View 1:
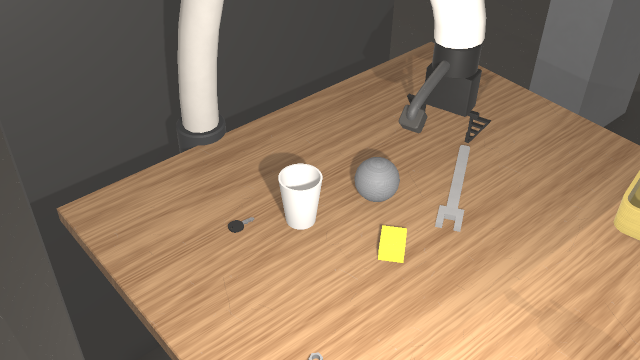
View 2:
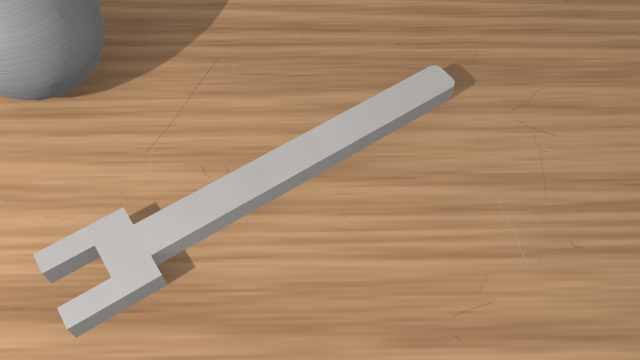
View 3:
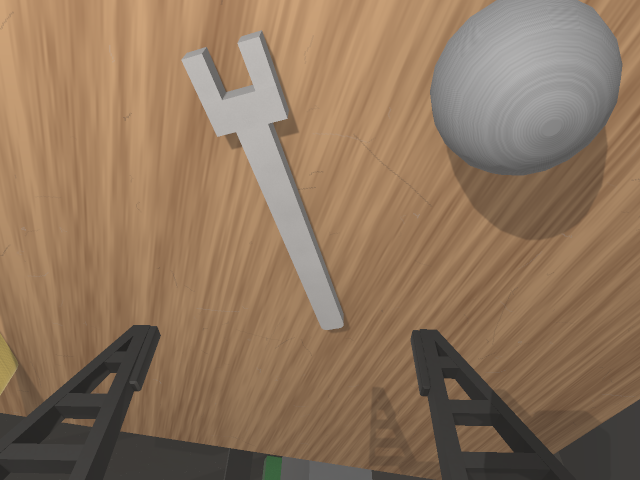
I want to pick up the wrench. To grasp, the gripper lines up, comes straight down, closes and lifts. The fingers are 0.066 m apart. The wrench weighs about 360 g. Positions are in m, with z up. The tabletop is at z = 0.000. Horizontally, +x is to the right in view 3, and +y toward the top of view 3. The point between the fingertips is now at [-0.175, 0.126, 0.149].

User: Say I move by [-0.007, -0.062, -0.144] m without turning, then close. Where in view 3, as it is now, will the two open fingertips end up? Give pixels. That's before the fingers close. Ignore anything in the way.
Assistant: [244, 202] and [352, 204]

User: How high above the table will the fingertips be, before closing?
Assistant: 0.005 m

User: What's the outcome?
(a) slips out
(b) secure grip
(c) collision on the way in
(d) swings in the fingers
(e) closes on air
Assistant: b

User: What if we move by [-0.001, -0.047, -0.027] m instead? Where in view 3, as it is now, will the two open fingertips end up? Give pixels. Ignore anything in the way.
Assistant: [209, 349] and [382, 352]

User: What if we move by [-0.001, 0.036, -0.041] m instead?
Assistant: [167, 131] and [403, 134]

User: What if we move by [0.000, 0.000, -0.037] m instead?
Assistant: [194, 238] and [395, 241]

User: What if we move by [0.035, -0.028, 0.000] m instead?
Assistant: [297, 388] and [515, 392]

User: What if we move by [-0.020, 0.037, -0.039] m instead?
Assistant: [98, 132] and [336, 135]

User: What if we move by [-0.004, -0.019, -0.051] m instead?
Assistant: [201, 253] and [373, 255]

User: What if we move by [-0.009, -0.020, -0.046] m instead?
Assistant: [186, 265] and [362, 267]
